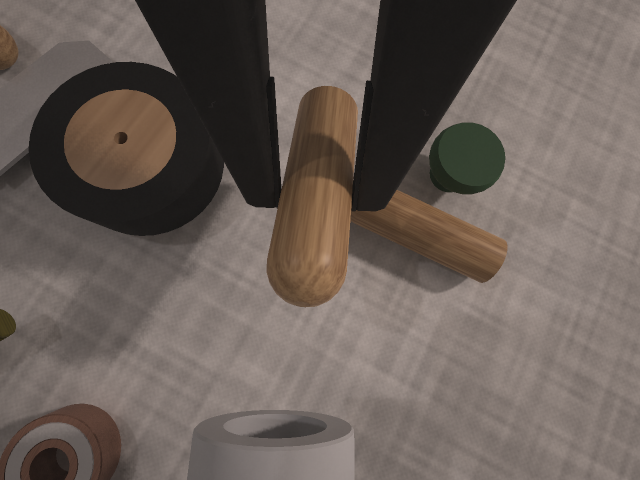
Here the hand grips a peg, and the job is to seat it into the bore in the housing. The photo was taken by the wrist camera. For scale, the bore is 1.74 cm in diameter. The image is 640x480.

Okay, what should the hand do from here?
Swing the peg's back end 6° left and 12° to the near side, pivoting on its tip. Shift the peg 4 mm left and 1 mm to the near side. Then slide it straight in.
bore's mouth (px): (276, 424)
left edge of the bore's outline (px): (224, 423)
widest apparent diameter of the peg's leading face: 17 px
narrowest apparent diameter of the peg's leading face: 5 px
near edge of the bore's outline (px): (273, 438)
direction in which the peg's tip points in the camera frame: [-0.10, 0.86, -0.50]
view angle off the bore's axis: 78°
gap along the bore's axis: 20 mm
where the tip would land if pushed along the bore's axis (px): (296, 422)
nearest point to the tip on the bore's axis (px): (283, 302)
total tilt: 13°
